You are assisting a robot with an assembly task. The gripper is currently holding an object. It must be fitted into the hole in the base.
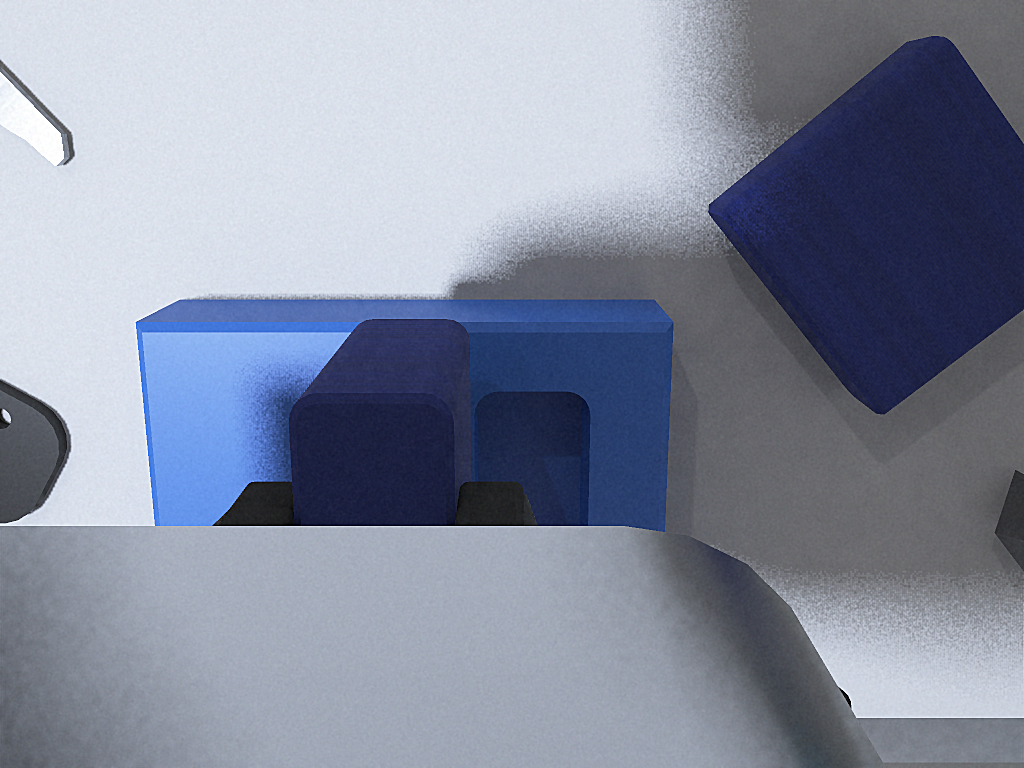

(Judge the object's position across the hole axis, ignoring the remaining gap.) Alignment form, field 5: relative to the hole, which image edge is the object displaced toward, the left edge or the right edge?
Left edge

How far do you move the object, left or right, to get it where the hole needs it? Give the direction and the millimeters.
19.3 mm right

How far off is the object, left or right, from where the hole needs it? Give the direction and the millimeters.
19.3 mm left

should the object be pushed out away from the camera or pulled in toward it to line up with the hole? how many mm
pushed out away from the camera, 13.4 mm

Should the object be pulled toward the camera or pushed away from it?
pushed
